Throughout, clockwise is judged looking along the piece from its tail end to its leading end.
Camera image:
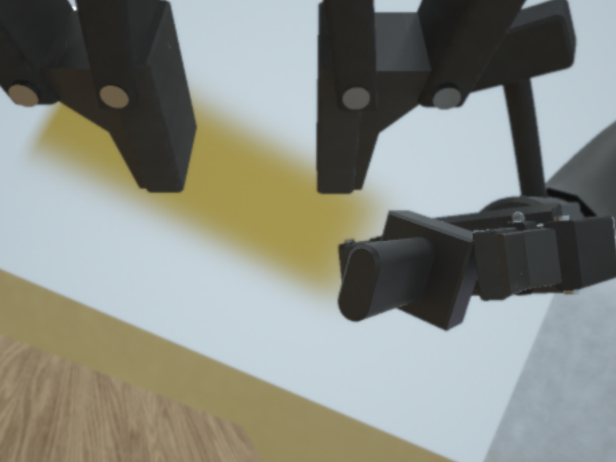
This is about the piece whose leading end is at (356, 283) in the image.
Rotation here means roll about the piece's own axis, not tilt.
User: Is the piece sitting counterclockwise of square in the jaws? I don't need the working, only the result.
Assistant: Yes
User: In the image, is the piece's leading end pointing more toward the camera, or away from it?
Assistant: Toward
